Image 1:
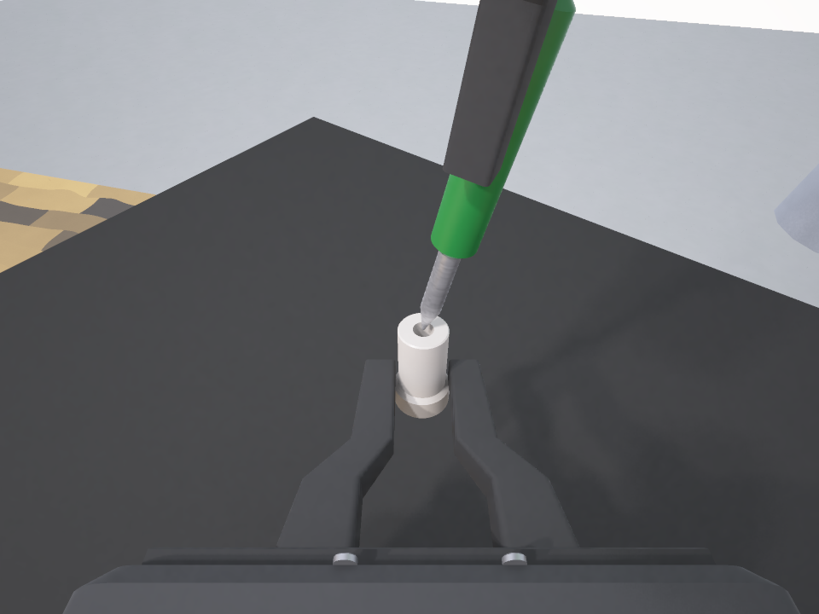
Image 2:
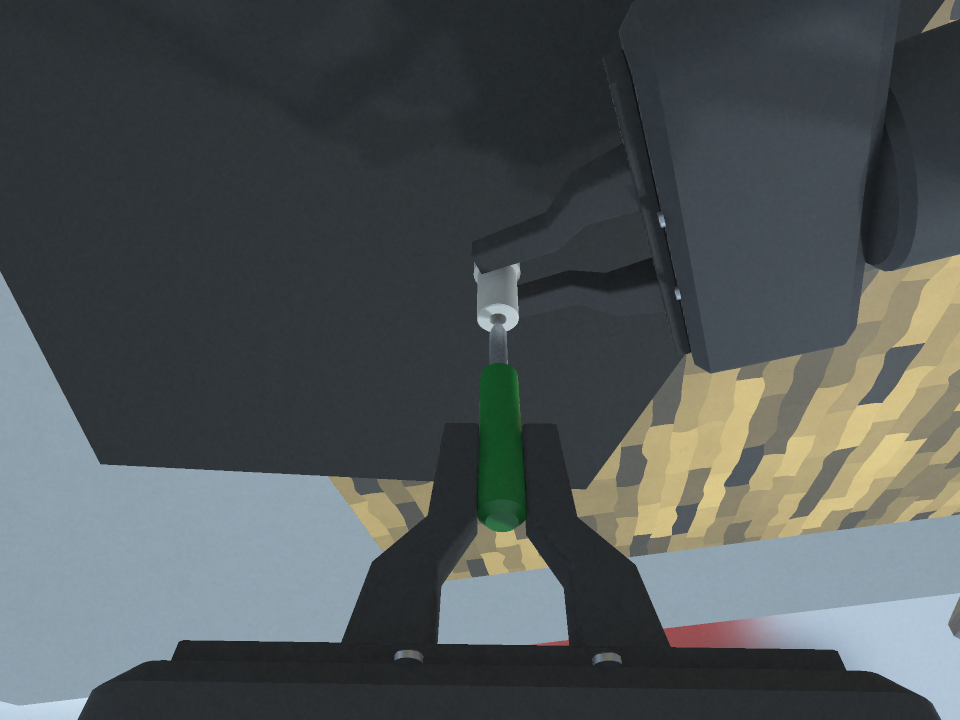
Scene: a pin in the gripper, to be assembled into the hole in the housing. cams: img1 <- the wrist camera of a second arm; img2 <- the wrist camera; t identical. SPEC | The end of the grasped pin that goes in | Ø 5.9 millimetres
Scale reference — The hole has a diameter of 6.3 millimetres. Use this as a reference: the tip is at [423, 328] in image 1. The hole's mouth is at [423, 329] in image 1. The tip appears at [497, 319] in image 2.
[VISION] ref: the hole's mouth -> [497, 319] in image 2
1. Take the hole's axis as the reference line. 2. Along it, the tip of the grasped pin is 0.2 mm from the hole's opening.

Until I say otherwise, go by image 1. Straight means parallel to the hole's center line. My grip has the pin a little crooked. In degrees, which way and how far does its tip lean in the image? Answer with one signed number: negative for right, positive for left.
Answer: 12°
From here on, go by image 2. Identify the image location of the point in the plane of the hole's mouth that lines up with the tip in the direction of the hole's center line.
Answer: [497, 319]
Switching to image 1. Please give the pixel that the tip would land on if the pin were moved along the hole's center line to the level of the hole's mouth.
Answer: [423, 329]
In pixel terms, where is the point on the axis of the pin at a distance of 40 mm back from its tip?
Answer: [462, 219]
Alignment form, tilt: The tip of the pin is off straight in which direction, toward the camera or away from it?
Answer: The tip is off straight by 4° away from the camera.
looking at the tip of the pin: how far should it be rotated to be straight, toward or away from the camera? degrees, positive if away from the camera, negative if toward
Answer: -4°
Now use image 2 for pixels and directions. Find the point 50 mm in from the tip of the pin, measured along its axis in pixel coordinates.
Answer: [499, 414]
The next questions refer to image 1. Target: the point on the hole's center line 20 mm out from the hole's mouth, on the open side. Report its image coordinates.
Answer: [424, 275]
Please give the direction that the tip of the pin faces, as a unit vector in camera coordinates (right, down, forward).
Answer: [-0.21, 0.67, 0.71]
